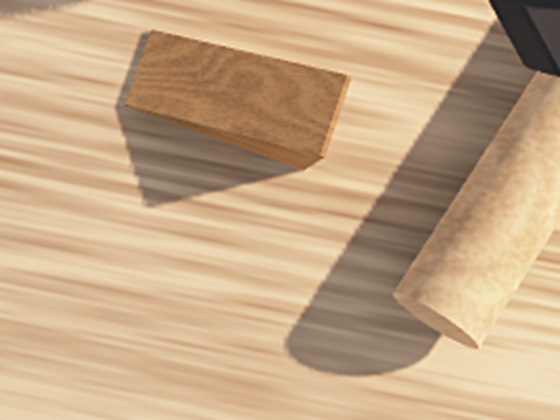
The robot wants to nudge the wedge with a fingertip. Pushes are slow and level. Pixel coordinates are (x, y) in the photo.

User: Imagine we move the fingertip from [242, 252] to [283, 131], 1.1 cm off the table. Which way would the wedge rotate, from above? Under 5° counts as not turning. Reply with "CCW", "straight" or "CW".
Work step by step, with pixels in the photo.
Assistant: In the photo, it goes mostly up.
The center of mass is at [258, 104].
The push's line passes right of the center of mass.
Pushing up, right of the center of mass, turns it counterclockwise.
Answer: CCW
